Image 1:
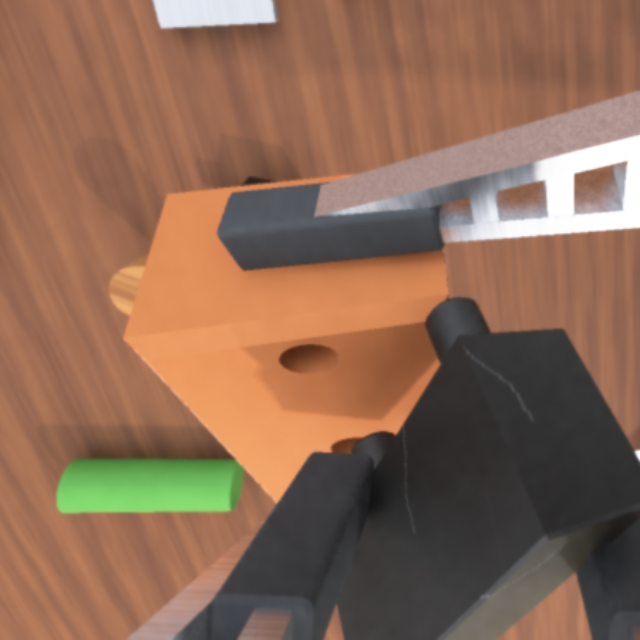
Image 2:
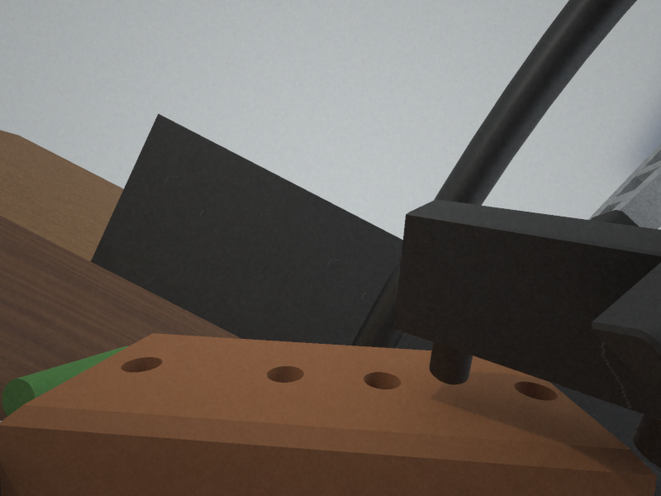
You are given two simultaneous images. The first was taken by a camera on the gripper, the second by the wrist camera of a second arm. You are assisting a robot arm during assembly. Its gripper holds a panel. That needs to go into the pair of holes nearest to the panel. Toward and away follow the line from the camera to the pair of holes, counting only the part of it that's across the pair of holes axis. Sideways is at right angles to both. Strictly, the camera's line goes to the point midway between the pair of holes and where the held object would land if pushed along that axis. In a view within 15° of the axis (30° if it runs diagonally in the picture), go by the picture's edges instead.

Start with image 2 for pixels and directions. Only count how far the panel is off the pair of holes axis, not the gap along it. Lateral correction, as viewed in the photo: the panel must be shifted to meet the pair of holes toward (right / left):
Left
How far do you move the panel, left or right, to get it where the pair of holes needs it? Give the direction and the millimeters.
14.3 mm left
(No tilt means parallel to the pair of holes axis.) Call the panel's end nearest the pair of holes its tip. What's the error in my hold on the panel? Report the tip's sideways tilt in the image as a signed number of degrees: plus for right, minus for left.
-6°
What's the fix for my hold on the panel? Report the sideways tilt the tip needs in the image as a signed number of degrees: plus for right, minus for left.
6°
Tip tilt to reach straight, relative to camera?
13° toward the camera.
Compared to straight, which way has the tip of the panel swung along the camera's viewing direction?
Away from the camera
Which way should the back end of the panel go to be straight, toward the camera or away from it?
Away from the camera, by 13°.
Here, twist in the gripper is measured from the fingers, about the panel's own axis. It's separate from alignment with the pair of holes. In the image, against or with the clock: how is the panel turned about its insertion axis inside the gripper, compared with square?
with the clock
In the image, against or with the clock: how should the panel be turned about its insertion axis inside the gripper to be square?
against the clock
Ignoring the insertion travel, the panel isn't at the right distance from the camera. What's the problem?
It's too close to the camera.
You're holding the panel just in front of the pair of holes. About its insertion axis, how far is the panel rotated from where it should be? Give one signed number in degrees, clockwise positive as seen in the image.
+29°
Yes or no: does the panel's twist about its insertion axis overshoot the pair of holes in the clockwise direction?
Yes
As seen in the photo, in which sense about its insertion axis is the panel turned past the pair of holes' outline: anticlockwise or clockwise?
clockwise
